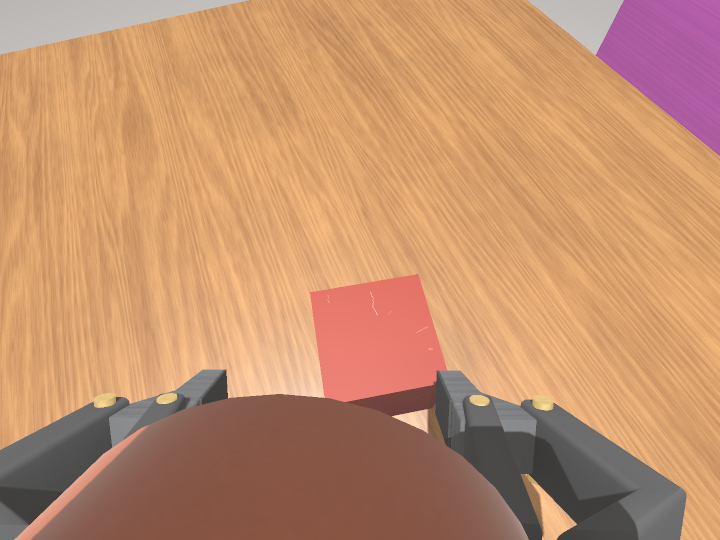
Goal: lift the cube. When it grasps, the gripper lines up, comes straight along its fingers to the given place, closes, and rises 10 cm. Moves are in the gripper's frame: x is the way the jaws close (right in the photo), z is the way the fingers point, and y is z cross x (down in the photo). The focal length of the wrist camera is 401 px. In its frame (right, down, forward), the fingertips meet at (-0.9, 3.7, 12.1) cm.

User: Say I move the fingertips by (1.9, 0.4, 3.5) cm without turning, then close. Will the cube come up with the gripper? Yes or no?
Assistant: Yes

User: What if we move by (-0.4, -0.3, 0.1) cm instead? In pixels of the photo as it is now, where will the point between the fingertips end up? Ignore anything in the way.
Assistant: (317, 380)

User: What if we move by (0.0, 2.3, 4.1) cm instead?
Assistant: (340, 396)
